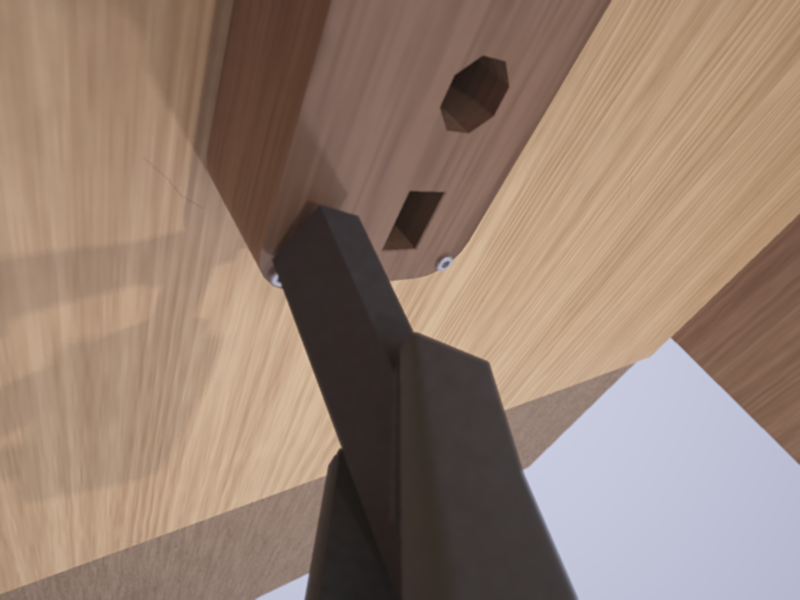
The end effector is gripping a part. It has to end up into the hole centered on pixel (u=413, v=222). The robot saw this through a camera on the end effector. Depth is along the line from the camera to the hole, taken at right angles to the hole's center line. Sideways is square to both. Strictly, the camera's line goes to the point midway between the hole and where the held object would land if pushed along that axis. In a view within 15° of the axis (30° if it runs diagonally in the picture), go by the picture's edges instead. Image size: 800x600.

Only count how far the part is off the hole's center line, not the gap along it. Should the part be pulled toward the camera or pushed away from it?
pushed
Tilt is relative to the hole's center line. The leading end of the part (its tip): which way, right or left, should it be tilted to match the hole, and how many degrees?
Left, 8.7°
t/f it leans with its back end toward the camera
false
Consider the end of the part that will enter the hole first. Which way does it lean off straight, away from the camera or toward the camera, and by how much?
Toward the camera, 5.2°
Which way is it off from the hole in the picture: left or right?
Left
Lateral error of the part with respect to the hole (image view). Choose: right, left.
Left
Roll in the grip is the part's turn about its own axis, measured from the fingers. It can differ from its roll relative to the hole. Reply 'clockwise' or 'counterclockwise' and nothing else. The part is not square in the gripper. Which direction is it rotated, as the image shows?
clockwise
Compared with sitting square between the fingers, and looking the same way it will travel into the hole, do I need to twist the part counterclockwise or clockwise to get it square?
counterclockwise
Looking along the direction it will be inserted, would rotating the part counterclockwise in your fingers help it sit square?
Yes
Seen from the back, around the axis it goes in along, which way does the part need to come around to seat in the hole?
Counterclockwise
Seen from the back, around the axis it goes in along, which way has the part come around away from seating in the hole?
Clockwise
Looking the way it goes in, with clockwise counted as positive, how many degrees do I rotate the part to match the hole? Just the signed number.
-15.9
